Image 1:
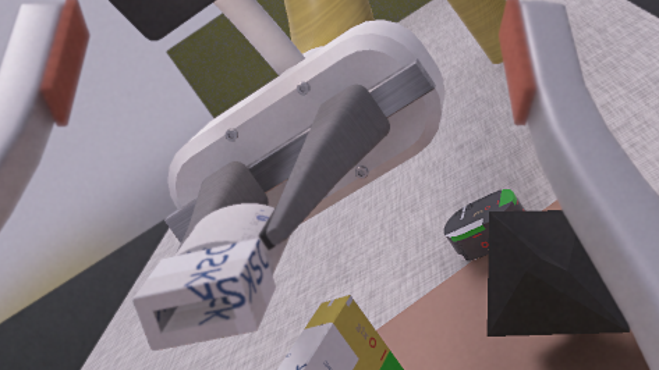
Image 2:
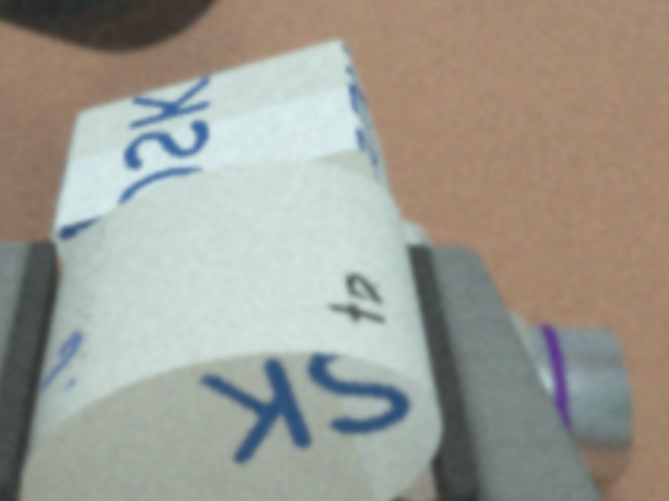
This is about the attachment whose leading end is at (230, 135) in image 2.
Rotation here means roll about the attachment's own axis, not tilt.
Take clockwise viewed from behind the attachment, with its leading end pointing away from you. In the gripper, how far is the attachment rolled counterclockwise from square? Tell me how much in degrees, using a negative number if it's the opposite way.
+18
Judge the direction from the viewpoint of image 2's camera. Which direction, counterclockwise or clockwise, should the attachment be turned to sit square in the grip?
Clockwise
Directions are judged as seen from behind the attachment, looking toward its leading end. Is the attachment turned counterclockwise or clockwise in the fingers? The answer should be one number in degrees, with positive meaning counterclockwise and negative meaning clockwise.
+18
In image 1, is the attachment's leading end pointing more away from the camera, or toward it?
Toward
